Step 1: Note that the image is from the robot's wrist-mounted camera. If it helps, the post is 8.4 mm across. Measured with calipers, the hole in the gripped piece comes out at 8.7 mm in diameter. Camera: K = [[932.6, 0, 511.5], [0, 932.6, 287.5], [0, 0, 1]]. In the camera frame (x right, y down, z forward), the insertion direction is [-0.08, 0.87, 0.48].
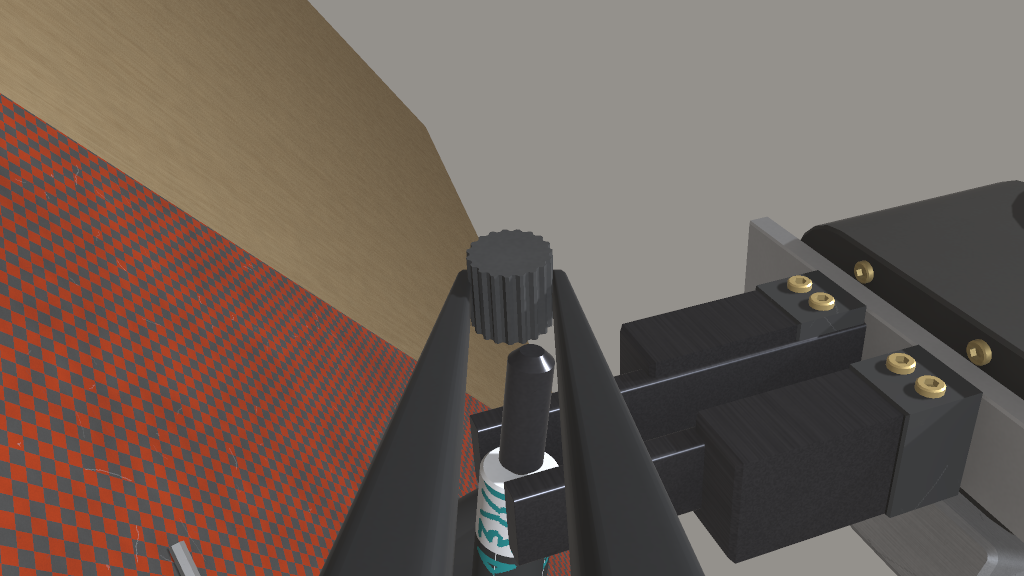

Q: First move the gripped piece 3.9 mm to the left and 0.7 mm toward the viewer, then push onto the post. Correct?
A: Not yet. That move goes the wrong way. Swing the gripped piece's rear end 6° to the right and 8° away from the viewer, pivoting on its leading end. Shift the gripped piece 3.9 mm to the right and 0.7 mm toward the viewer. Then push it straight on.
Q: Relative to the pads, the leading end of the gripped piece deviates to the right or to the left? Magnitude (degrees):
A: right, 2°
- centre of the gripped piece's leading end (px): [512, 318]
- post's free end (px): [532, 350]
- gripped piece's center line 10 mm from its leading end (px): [510, 271]
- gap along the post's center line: 5.6 mm
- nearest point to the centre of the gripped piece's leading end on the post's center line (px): [535, 323]
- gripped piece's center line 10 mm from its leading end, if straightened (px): [516, 267]
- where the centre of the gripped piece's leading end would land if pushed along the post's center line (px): [509, 346]
